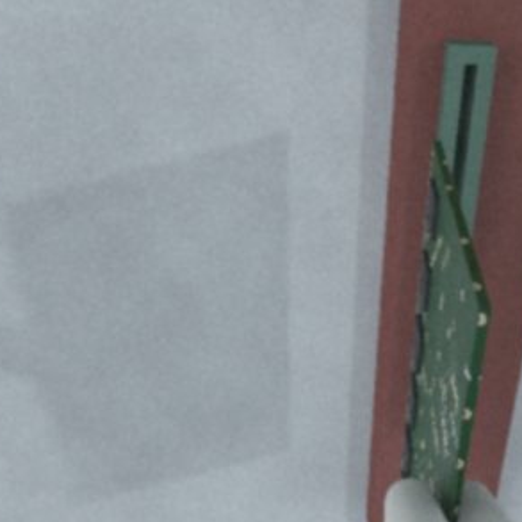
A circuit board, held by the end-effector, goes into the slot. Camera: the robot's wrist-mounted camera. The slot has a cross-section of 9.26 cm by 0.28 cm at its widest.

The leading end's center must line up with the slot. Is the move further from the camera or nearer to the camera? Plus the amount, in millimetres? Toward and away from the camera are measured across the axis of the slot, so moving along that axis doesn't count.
7.3 mm nearer
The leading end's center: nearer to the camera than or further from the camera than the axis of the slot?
further
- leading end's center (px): [416, 346]
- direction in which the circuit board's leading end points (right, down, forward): [-0.02, -0.59, 0.81]
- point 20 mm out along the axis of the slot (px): [455, 313]
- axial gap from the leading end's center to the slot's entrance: 18.5 mm
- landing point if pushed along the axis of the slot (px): [411, 307]
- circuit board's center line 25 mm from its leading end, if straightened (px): [424, 410]
